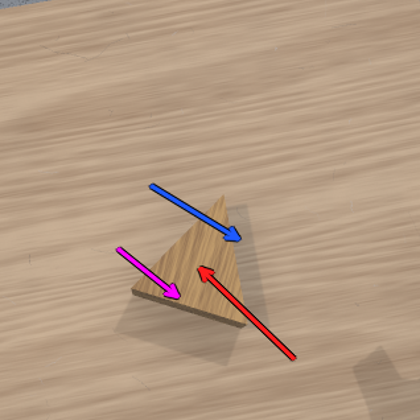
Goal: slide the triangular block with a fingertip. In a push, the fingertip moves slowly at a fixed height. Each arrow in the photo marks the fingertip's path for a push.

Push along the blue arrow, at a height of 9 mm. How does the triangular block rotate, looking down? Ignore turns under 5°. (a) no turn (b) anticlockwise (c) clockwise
c
